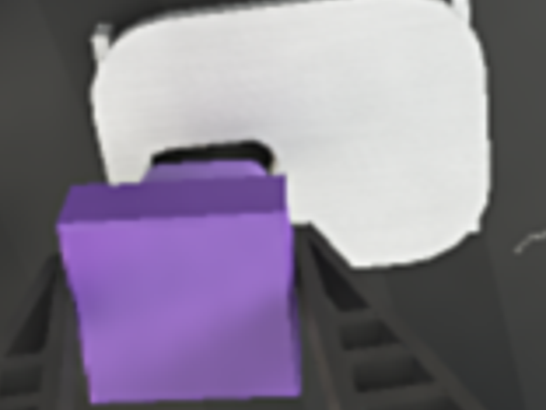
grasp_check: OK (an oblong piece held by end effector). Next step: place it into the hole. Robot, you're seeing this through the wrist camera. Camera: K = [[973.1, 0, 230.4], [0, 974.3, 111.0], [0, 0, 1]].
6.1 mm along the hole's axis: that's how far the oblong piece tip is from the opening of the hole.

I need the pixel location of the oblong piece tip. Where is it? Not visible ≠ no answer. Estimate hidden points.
(203, 180)
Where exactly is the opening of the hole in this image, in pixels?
(211, 167)
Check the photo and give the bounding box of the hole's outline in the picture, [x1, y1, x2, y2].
[148, 141, 274, 192]
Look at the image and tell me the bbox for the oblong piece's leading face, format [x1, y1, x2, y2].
[145, 162, 262, 198]
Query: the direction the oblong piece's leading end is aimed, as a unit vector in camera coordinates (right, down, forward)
[0.05, -0.43, 0.90]
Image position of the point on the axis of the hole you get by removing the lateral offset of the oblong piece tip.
(209, 181)
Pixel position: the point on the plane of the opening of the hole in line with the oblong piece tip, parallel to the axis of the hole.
(205, 166)
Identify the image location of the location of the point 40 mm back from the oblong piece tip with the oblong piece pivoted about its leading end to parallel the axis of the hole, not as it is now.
(185, 296)
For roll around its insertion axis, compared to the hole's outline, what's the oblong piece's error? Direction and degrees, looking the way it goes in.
Clockwise 3°
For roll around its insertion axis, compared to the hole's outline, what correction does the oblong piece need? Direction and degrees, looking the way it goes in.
Counterclockwise 3°
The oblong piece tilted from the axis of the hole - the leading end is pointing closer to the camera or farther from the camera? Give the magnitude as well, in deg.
0°
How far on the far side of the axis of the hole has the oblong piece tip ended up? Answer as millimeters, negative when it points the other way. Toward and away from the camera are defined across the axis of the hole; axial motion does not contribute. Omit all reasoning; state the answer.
-0.1
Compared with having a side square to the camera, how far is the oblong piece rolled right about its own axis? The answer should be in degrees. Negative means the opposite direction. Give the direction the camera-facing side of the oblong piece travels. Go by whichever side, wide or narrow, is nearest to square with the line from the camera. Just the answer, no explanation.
-13
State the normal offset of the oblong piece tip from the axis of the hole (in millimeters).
1.1 mm
